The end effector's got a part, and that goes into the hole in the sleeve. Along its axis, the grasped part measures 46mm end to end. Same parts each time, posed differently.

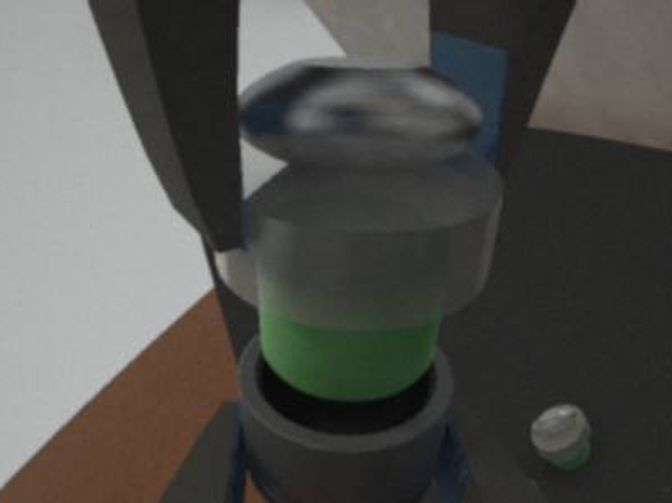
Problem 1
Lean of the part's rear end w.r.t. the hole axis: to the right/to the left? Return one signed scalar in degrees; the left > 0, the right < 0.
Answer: 0
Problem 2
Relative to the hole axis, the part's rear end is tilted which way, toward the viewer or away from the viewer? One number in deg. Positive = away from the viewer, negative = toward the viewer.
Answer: 0
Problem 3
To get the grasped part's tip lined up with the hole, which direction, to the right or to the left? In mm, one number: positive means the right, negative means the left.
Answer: 0
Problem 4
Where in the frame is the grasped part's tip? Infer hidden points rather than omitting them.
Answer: (347, 344)
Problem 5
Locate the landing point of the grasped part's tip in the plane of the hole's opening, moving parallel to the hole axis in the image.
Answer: (346, 368)

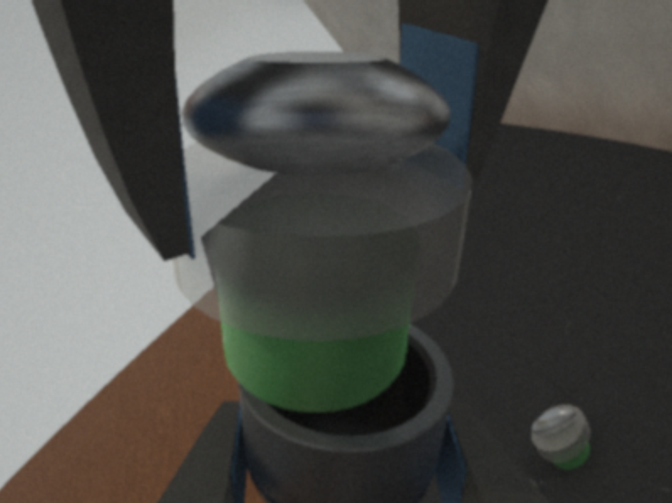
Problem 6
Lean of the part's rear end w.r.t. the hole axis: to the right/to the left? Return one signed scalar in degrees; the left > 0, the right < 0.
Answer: 0
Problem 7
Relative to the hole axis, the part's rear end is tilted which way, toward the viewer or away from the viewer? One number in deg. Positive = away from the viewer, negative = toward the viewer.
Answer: 0
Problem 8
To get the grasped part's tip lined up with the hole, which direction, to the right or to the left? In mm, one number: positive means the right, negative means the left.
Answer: 5
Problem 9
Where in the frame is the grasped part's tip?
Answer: (315, 351)
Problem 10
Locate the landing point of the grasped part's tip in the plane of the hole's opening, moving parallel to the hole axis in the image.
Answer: (314, 383)
